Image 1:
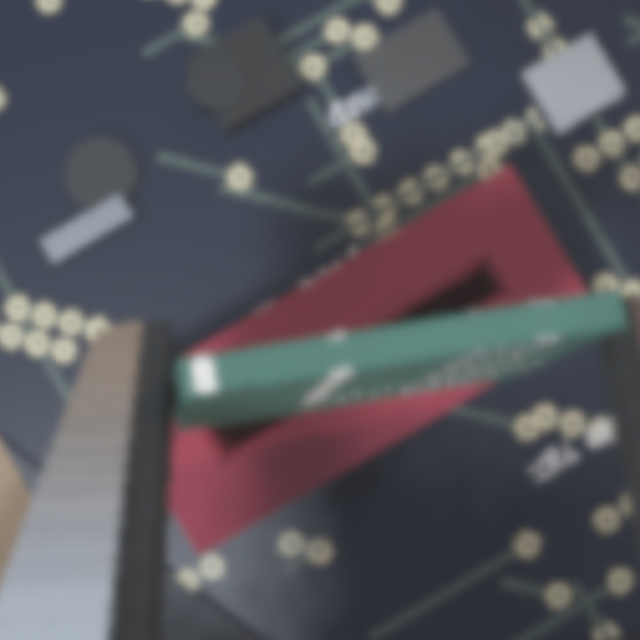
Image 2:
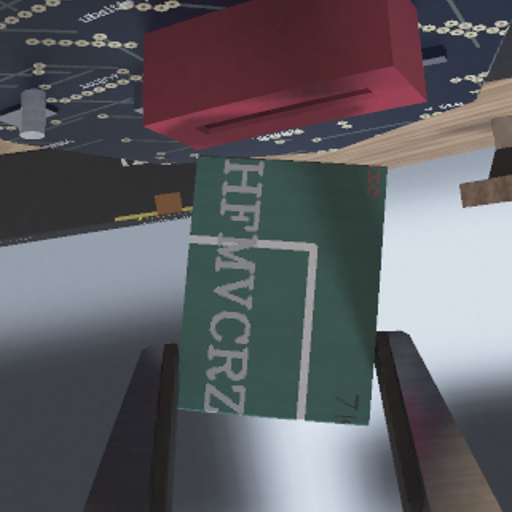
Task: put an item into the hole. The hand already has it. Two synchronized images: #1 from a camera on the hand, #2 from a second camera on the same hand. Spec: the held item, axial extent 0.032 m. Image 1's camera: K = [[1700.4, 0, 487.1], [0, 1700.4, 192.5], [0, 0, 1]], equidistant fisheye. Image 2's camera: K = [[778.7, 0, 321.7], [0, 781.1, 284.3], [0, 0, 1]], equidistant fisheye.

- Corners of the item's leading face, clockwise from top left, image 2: (197, 155), (387, 166), (387, 169), (201, 158)
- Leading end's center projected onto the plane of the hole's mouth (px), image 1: (345, 391)
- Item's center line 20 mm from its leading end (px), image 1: (378, 364)
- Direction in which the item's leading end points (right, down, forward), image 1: [-0.19, 0.19, 0.96]
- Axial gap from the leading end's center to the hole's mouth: 7.6 mm
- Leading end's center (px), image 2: (292, 161)
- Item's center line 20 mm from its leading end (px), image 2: (279, 320)
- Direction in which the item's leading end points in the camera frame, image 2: [0.08, -0.99, 0.07]
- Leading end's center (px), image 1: (343, 391)

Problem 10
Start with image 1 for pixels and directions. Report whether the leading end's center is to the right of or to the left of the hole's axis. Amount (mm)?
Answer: 0.6 mm left

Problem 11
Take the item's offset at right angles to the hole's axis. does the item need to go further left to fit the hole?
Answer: no
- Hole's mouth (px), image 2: (282, 112)
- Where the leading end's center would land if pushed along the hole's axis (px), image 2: (289, 105)
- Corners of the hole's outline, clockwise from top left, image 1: (207, 427), (484, 263), (501, 292), (223, 456)
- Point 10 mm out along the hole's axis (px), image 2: (287, 185)

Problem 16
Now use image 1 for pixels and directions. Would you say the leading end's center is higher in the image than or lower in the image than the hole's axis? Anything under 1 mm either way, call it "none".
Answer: Lower

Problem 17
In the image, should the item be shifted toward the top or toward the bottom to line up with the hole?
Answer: Toward the top

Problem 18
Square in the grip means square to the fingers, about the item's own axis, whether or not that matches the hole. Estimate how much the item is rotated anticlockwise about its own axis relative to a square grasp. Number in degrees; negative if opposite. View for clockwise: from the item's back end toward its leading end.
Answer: 7

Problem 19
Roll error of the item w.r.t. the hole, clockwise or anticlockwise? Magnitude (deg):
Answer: 21° clockwise

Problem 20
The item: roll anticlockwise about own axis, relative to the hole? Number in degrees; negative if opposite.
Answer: -21

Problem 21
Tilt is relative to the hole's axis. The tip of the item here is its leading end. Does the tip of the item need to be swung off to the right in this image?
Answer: Yes.

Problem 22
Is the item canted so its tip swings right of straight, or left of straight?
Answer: Left

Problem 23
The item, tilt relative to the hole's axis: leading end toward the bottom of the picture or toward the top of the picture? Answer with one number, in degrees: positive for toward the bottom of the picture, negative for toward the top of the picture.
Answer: 4

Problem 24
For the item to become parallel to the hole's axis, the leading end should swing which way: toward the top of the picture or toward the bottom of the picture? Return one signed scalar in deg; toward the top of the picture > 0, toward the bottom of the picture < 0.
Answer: 4
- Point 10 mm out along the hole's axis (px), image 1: (351, 356)
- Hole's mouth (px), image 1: (354, 360)

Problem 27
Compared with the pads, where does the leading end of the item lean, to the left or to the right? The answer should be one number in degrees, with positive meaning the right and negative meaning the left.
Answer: -8
